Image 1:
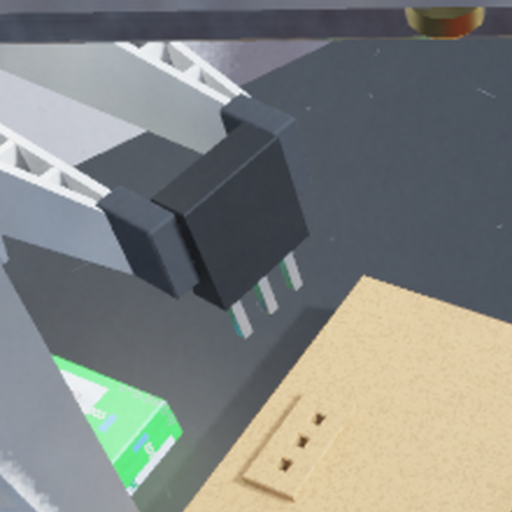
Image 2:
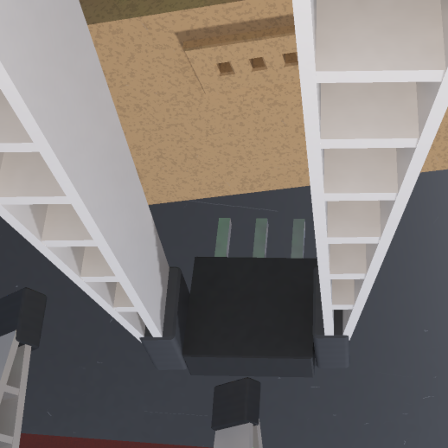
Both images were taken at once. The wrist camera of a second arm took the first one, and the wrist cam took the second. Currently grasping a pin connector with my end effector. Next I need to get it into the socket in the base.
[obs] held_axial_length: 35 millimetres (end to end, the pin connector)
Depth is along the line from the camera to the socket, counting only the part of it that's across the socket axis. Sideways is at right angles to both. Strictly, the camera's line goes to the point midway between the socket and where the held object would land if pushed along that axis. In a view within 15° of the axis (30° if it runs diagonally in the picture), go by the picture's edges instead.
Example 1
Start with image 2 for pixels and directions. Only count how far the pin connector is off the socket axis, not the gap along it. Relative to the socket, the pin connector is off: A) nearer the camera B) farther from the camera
B
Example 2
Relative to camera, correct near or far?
Near
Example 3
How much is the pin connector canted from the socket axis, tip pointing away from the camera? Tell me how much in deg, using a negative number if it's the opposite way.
1
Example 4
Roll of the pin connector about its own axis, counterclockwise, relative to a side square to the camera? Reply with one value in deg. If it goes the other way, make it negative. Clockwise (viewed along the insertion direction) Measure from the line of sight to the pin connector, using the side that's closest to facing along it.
9
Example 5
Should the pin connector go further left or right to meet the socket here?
left
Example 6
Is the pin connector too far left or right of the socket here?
right
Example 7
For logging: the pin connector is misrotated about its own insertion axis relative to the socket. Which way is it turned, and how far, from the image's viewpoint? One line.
clockwise 10 degrees
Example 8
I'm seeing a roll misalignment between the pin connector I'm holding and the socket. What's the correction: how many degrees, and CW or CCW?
10° CCW
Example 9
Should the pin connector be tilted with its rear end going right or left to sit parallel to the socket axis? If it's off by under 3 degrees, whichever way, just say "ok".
ok
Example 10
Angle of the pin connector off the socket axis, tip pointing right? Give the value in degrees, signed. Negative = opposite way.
2
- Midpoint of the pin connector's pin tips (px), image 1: (270, 309)
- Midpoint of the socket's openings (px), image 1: (300, 440)
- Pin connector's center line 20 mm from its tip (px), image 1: (240, 232)
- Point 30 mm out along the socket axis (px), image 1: (270, 356)
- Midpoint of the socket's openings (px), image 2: (257, 64)
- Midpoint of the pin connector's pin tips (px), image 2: (262, 221)
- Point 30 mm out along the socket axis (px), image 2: (251, 167)
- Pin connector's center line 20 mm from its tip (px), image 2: (255, 302)
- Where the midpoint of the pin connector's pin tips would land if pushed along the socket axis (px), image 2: (269, 69)
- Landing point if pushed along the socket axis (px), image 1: (312, 437)
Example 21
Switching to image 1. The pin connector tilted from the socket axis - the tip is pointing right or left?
Right
